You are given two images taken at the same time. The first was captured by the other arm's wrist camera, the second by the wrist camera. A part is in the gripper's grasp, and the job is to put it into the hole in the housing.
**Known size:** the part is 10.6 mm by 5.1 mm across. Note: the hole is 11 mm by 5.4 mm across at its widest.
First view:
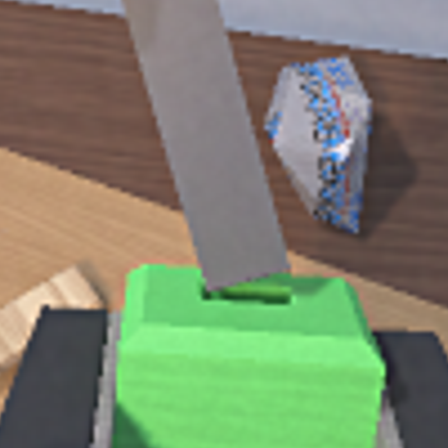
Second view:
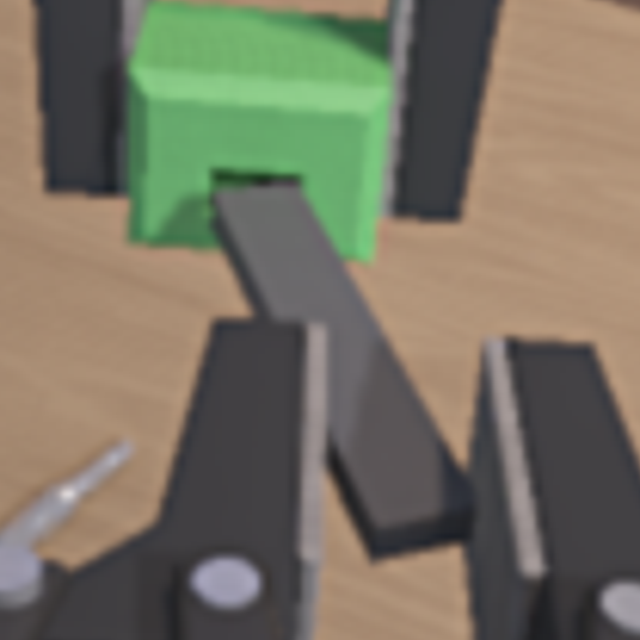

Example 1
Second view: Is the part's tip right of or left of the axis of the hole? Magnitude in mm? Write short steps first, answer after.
Tip at (253, 203), hole at (254, 194)
Gap along the axis ≈ 2.1 mm
Pushed straight in, it lands at (254, 194)
Its miss has a component of 0.6 px right
Scale that way ≈ 8.38 px/mm
Offset = 0.6 / 8.38 = 0.1 mm
So: 0.1 mm right
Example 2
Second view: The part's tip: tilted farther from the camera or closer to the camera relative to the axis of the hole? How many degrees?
5° closer
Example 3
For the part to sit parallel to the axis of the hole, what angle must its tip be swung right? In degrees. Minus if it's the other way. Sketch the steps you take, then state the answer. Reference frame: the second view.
Tip at (253, 203)
50 mm back along its center line: (409, 501)
If it were straight, that would be at (223, 471)
The difference has a component of 191.3 px right
At about 10.85 px/mm, that's 191.3 / 10.85 = 17.6 mm
Its tail end leans asin(17.6 / 50) = 21° that way, so its tip points left
So: 21
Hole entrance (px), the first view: (247, 292)
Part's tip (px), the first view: (248, 276)
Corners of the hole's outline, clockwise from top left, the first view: (203, 281), (289, 287), (293, 304), (203, 298)
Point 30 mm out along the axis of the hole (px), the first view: (272, 53)
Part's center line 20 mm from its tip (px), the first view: (204, 122)
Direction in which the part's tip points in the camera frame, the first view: [0.27, 0.94, 0.23]
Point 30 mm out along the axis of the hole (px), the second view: (238, 333)
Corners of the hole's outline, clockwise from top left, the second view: (209, 170), (301, 177), (298, 217), (207, 210)
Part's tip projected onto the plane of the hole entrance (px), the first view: (247, 292)
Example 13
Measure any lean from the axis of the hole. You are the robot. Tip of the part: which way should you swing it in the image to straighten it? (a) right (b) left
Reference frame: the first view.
b
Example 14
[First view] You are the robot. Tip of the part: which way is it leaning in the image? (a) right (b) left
a
